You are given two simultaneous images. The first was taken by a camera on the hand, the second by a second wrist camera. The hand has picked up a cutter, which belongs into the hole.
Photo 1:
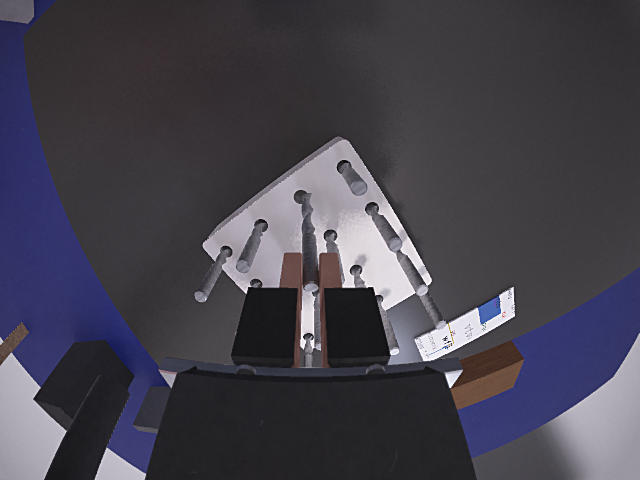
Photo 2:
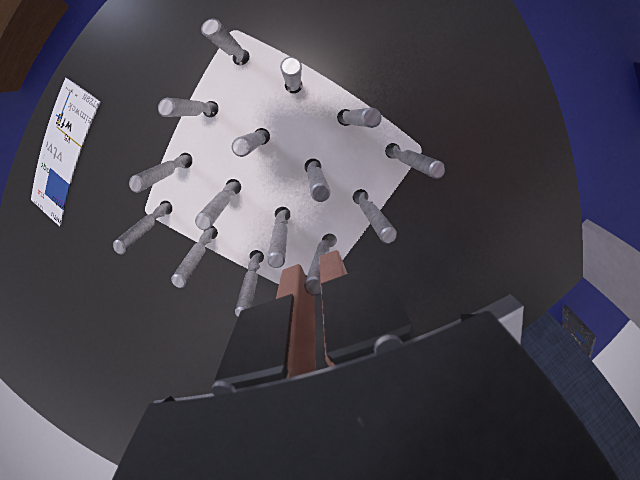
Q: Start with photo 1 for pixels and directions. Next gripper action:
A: Tilt the cutter's tail end 4° to the left and 16° nearer to the camera, pivoting on its leading end. Shift the cutter 4 mm to the left and 1 mm further from the camera. Then push it straight in.
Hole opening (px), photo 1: (300, 197)
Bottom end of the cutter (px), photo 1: (306, 195)
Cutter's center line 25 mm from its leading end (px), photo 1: (308, 219)
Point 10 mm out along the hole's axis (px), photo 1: (300, 201)
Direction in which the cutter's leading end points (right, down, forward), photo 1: [-0.04, -0.67, 0.74]
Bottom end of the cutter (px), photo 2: (324, 244)
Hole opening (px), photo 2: (329, 240)
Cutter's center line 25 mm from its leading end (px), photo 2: (322, 254)
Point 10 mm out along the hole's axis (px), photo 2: (331, 247)
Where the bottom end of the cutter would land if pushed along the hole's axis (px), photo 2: (324, 244)
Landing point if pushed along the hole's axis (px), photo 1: (306, 195)
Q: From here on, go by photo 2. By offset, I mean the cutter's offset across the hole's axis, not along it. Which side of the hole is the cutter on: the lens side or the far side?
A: the far side
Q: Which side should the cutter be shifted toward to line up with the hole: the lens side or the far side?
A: the lens side
